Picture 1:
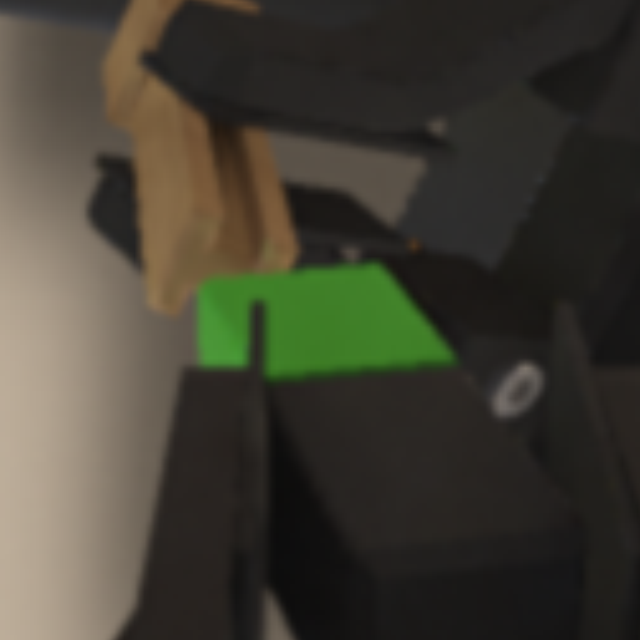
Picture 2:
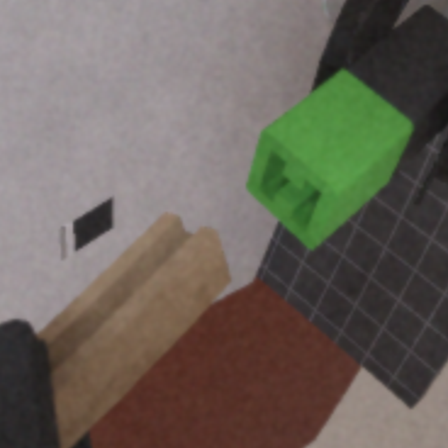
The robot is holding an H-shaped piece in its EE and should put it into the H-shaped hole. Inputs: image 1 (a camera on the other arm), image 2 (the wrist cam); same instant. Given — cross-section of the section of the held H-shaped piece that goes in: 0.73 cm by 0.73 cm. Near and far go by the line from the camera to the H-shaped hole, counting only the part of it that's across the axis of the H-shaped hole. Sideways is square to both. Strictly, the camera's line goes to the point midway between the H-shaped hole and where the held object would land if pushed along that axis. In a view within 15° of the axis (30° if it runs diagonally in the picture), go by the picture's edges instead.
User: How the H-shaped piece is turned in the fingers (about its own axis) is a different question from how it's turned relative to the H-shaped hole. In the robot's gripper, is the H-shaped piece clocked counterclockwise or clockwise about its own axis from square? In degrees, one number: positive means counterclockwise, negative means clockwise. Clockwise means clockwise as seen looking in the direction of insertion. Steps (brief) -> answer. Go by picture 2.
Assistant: Across its leading end, its midline runs from (180,234) to (223,252)
Square in the fingers, that would run from (179,234) to (224,252)
So it's rolled about 1° counterclockwise
Final answer: 1
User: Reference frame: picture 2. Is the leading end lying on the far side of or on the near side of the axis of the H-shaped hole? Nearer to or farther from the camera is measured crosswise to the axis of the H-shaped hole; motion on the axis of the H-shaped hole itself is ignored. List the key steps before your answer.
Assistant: Picture 2: leading end at (201,243), H-shaped hole at (288,191)
Picture 1: leading end at (222,281), H-shaped hole at (293,361)
Let g be the gap along the axis, d the offset away from picture 2's camera, and s the offset downward in picture 2
s ≈ -1.4 mm
In picture 2 it looks 10.7 mm out along the axis: 0.83 g + 0.56 d + 0.01 s = 10.7
In picture 1 it looks 6.7 mm out along the axis: 0.44 g + 0.89 d - 0.15 s = 6.7
Solving: g = 12.0 mm, d = 1.4 mm
Final answer: Far side
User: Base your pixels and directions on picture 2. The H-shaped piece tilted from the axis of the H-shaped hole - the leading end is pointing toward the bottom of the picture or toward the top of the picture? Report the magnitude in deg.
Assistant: Up, 8 degrees
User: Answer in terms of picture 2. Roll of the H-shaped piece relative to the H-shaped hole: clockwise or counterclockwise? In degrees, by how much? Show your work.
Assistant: Across its leading end, its midline runs from (180,234) to (223,252)
Matched to the H-shaped hole, that would run from (179,226) to (224,260)
So it's rolled about 25° counterclockwise
Final answer: Counterclockwise, 25 degrees
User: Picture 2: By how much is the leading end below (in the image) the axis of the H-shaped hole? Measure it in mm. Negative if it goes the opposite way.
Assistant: -1.4
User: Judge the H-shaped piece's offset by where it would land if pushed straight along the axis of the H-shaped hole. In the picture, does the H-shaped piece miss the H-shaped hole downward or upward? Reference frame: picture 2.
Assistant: It misses upward in the picture.
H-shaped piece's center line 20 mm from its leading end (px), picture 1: (204,175)
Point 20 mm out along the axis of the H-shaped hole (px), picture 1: (224,250)
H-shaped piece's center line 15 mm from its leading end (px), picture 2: (105,340)
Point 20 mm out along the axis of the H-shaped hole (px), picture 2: (156,294)
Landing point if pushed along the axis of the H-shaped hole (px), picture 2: (275,185)
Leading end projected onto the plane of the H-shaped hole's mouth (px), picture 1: (263,350)
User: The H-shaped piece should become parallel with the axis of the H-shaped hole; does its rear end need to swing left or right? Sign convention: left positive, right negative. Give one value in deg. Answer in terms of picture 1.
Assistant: 8
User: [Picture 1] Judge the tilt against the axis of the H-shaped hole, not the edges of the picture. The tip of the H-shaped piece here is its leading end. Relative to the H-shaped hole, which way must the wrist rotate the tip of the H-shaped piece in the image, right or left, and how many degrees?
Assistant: Right, 8 degrees
